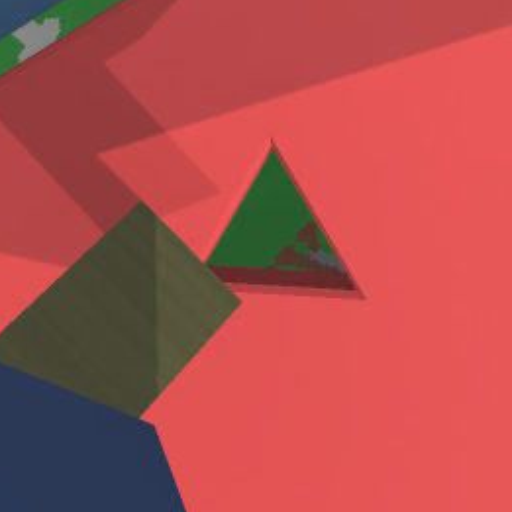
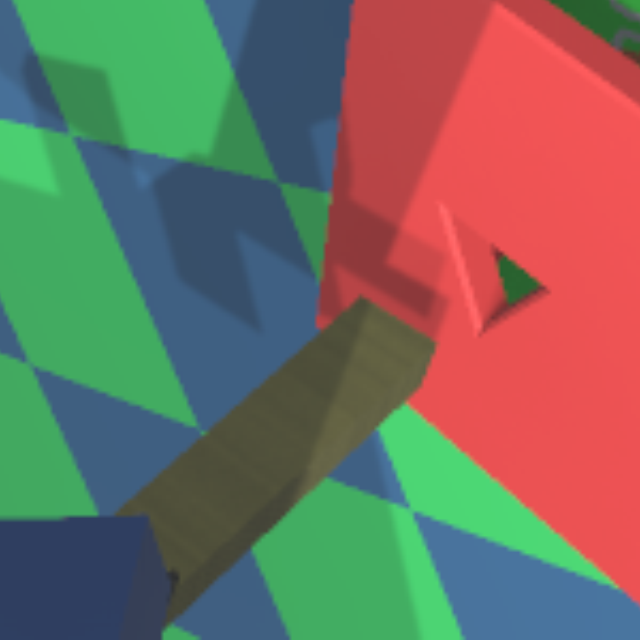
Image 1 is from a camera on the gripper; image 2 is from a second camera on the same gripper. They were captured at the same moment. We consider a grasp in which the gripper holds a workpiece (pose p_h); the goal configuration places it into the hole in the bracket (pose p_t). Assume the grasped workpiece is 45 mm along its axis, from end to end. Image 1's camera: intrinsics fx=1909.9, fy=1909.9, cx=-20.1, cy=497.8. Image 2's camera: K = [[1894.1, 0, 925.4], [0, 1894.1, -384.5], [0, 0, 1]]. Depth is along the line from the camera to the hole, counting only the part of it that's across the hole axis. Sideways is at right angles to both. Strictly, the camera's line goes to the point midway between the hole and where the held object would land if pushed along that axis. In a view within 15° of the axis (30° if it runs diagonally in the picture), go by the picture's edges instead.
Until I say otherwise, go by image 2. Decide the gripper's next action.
Swing the workpiece's back end 5° toward the top of the picture and 9° to the near side, pivoting on its leading end. Turn it 16° clockwise, as seen from its back end. Move the workpiece 5 mm to the near side. Then slide it straight in.
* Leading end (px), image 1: [168, 274]
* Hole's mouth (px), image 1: [271, 242]
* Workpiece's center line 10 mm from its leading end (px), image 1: [85, 359]
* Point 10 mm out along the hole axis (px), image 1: [224, 310]
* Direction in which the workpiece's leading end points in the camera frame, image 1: [0.49, -0.51, 0.70]
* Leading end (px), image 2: [406, 341]
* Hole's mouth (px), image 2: [487, 276]
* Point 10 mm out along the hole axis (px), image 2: [374, 366]
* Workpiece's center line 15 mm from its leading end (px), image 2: [222, 511]
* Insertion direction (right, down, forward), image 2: [0.54, -0.30, 0.79]
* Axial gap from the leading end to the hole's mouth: 5 mm
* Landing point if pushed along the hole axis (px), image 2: [459, 299]
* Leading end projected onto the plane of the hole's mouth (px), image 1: [192, 243]

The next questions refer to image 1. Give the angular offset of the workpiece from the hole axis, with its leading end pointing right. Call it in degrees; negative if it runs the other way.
8

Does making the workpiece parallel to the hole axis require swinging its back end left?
No

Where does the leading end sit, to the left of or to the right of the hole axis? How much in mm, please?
Left, 4 mm

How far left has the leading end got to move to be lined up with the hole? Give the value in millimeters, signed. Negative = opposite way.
-4

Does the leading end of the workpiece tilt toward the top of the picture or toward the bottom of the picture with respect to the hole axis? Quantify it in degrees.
Up, 6°

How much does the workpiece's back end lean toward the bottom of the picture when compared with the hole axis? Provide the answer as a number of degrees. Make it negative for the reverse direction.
6
